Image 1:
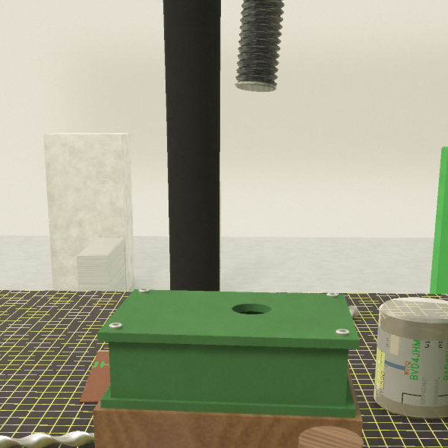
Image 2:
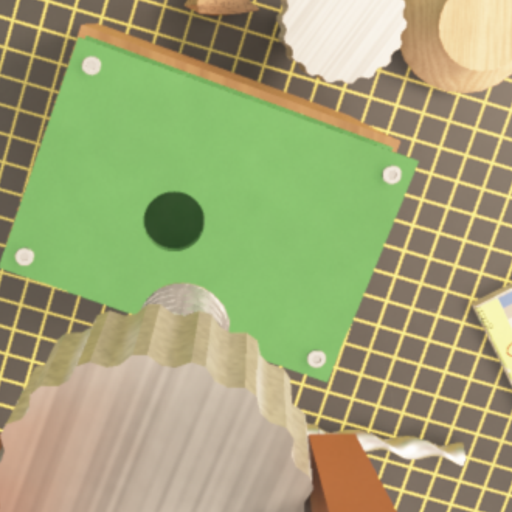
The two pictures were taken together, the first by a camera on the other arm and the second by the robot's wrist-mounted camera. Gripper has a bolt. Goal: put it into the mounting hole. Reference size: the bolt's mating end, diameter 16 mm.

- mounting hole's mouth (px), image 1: (251, 308)
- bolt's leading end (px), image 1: (255, 88)
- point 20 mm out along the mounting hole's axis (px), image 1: (252, 260)
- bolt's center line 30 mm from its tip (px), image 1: (263, 4)
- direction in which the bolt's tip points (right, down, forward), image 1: [-0.08, 0.99, 0.14]
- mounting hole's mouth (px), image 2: (174, 221)
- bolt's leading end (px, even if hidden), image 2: (183, 323)
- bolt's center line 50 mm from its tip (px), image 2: (150, 495)
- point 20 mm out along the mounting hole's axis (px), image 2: (175, 239)
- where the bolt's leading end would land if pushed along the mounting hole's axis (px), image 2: (173, 218)
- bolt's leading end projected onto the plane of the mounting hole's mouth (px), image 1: (252, 309)
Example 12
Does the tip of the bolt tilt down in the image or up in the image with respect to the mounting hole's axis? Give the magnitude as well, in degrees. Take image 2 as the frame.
up, 5°
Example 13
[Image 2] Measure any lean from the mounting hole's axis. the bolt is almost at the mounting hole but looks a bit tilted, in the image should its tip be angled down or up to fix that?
its tip should be angled down.
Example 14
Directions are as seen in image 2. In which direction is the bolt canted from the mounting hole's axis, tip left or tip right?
right
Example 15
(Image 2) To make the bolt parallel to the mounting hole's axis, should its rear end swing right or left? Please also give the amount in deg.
right, 6°
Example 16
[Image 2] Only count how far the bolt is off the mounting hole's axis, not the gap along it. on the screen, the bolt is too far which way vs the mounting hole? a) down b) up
b
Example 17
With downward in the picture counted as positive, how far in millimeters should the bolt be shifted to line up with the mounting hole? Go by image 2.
+0.9 mm
